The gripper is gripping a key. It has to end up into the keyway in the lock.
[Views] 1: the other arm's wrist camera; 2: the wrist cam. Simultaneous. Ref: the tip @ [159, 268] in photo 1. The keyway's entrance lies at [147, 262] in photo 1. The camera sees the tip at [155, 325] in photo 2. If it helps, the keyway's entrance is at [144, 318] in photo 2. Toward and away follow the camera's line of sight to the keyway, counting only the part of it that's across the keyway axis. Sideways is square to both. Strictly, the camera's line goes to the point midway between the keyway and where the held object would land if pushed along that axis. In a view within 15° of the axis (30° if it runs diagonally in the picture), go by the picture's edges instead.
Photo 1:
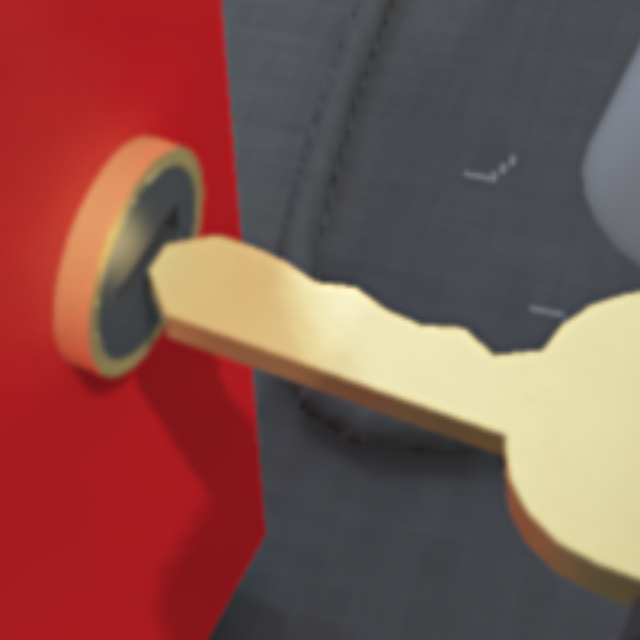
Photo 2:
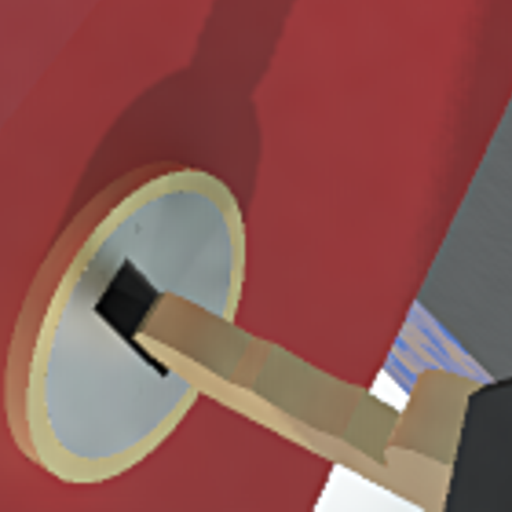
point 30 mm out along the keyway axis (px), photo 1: [539, 396]
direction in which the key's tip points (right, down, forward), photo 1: [-0.90, -0.27, 0.33]
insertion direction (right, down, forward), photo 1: [-0.90, -0.27, 0.33]
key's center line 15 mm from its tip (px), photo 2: [294, 395]
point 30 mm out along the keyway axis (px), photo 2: [448, 473]
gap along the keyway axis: 1 mm
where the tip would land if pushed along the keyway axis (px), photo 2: [146, 320]
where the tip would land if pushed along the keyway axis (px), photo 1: [146, 264]

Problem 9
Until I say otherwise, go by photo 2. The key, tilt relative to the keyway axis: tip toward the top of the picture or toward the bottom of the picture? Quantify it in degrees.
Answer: 0 degrees
